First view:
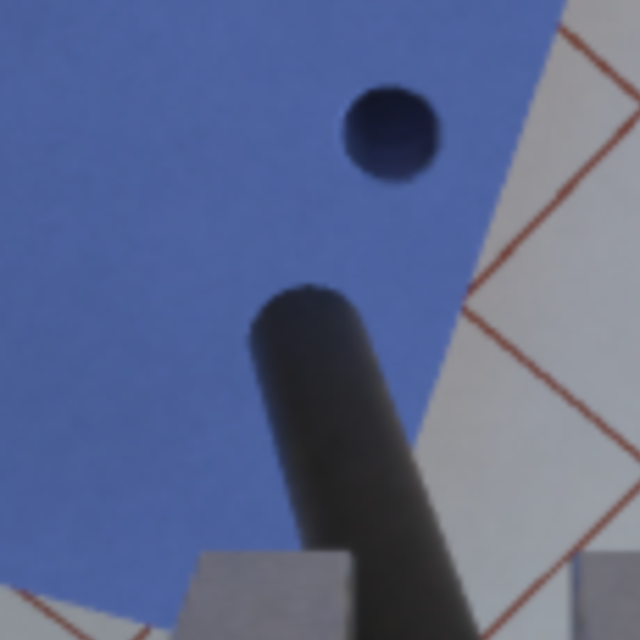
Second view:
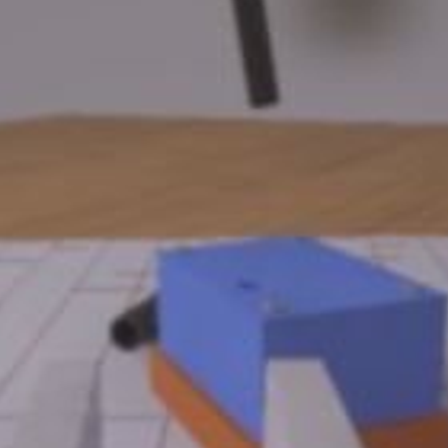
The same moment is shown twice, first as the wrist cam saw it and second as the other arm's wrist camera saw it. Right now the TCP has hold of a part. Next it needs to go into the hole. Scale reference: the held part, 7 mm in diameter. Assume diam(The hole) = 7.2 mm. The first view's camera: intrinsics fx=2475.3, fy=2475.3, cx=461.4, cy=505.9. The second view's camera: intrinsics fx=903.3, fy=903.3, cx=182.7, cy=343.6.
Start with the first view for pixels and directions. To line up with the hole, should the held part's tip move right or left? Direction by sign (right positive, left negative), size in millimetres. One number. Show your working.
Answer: Tip at [307, 339], hole at [389, 134]
Gap along the axis ≈ 40.3 mm
Pushed straight in, it lands at [338, 135]
Its miss has a component of 50.9 px left
Scale that way ≈ 13.64 px/mm
Offset = 50.9 / 13.64 = 3.7 mm
So: +3.7

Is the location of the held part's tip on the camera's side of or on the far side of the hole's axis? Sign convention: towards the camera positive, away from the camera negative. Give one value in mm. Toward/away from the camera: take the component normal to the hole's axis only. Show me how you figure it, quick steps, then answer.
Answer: The first view: tip at [307, 339], hole at [389, 134]
The second view: tip at [265, 105], hole at [253, 285]
Let g be the gap along the axis, d the offset away from the first view's camera, and s the offset to the right in the first view
s ≈ -3.7 mm
In the first view it looks 12.3 mm out along the axis: 0.3 g + 0.95 d + 0.03 s = 12.3
In the second view it looks 39.6 mm out along the axis: 0.97 g + 0.22 d - 0.14 s = 39.6
Solving: g = 40.2 mm, d = 0.4 mm
So: -0.4

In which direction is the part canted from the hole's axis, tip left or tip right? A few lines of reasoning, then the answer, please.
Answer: Tip at [307, 339]
30 mm back along its center line: [388, 591]
If it were straight, that would be at [272, 573]
The difference has a component of 117.0 px right
At about 20.82 px/mm, that's 117.0 / 20.82 = 5.6 mm
Its rear end leans asin(5.6 / 30) = 11° that way, so its tip points left
So: left

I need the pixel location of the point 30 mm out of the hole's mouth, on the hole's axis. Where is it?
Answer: [376, 278]

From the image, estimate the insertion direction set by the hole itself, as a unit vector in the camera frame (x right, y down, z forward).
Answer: [0.00, -0.43, 0.90]

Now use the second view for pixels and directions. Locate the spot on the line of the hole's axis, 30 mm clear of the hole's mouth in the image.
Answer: [252, 154]

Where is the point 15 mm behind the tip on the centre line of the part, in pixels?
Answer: [253, 34]

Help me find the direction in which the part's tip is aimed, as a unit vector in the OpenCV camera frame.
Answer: [0.20, 0.90, 0.39]

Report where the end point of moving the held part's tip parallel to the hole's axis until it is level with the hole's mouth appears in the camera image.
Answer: [265, 282]
